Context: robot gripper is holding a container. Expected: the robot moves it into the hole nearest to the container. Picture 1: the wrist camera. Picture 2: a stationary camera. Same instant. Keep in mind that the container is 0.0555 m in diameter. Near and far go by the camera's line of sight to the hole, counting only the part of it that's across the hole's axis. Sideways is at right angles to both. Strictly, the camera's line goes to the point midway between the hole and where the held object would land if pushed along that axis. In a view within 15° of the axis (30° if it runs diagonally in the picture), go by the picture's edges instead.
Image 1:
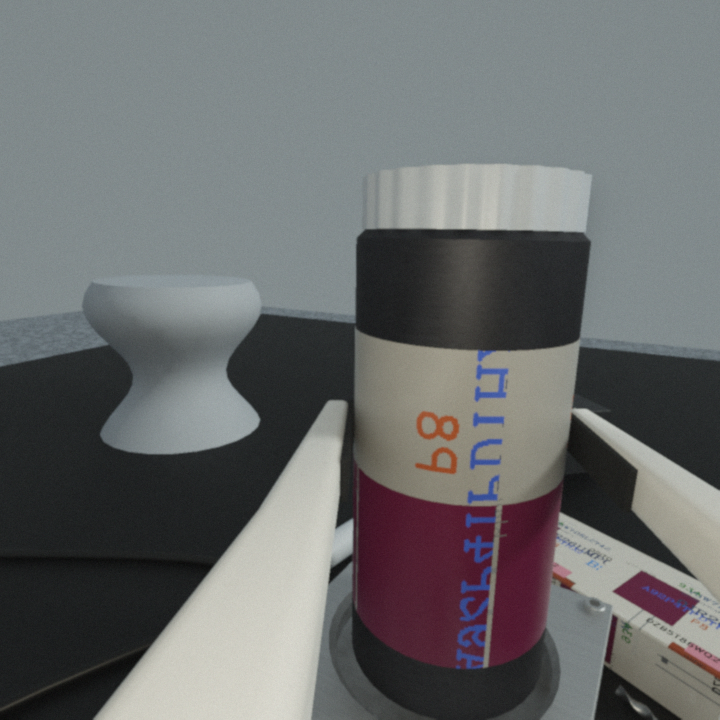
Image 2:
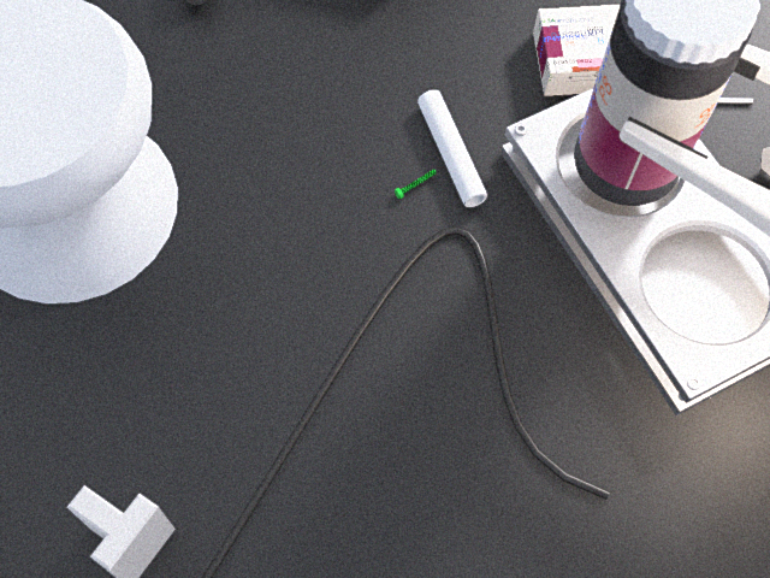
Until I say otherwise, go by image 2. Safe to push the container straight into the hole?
Yes. It's lined up and straight, so slide it straight in.
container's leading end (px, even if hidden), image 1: [443, 642]
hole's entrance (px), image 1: [441, 636]
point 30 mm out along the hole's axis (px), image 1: [447, 550]
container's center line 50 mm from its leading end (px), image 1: [453, 490]
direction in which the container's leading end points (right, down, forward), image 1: [-0.02, 0.97, 0.23]
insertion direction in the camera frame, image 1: [-0.03, 0.97, 0.23]
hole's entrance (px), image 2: [621, 159]
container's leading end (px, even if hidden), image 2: [626, 160]
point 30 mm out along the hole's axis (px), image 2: [634, 127]
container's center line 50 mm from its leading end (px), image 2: [648, 106]
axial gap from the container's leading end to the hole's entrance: 0 mm
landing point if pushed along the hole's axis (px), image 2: [626, 161]
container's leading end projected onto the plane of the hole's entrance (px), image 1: [443, 643]
